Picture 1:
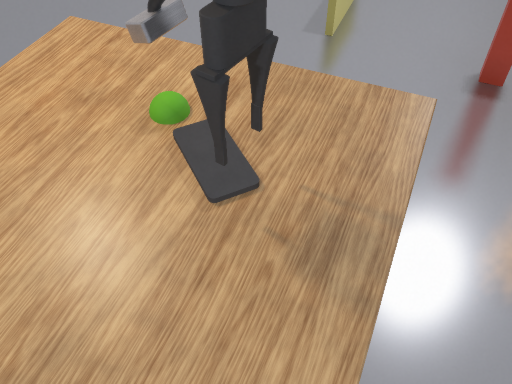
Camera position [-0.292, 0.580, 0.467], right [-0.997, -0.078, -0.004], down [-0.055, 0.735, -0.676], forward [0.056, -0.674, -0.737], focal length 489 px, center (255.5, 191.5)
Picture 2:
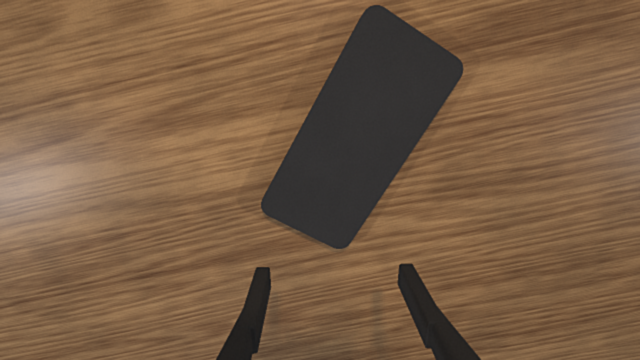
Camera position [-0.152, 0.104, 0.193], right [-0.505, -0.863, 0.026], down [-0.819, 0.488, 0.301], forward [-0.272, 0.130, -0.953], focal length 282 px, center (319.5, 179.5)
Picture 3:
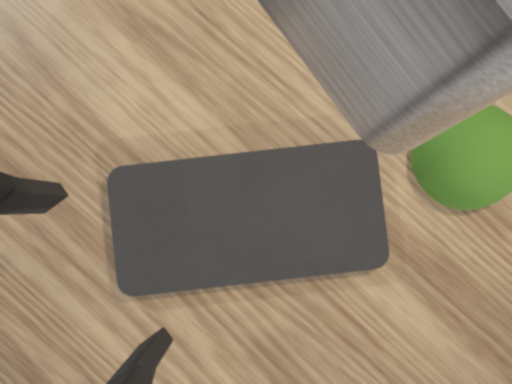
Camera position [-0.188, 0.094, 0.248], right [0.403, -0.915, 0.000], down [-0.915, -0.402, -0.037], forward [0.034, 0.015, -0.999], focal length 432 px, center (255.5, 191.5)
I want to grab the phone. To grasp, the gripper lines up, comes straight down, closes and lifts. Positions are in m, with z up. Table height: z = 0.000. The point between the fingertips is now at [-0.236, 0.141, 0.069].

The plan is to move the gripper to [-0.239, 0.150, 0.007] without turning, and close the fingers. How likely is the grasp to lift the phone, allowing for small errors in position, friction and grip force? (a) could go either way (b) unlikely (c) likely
b

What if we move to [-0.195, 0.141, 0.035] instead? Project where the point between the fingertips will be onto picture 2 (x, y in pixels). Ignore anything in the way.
[296, 189]

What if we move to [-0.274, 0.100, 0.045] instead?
[418, 266]
